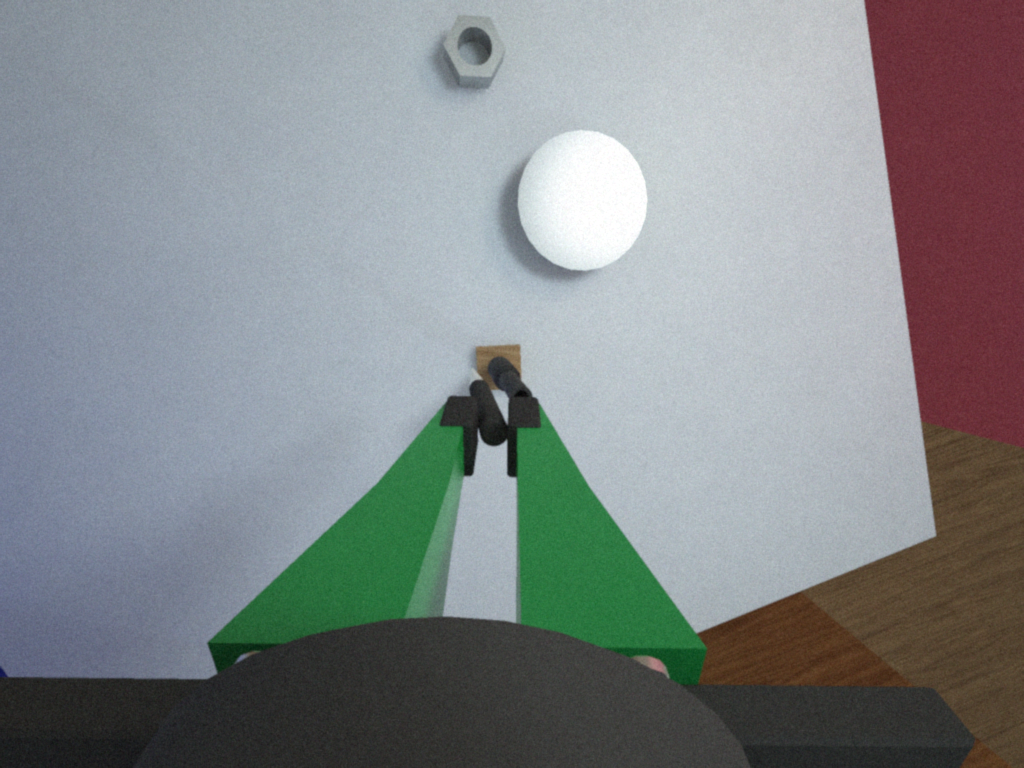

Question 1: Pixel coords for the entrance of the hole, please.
(521, 397)
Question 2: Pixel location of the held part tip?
(472, 369)
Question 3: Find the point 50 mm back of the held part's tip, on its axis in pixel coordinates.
(479, 389)
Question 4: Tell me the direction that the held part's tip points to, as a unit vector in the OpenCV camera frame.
[-0.14, -0.19, 0.97]
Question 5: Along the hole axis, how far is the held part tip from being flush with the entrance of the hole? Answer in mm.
Unclear from nearly end-on: roughly 0 to 22 mm. A look from the side would settle it.
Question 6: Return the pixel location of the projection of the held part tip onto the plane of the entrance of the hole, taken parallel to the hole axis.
(472, 368)
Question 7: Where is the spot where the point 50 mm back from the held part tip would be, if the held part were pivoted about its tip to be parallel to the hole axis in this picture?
(479, 389)
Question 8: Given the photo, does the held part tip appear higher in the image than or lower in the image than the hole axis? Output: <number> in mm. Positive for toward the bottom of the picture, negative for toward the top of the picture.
-14.8
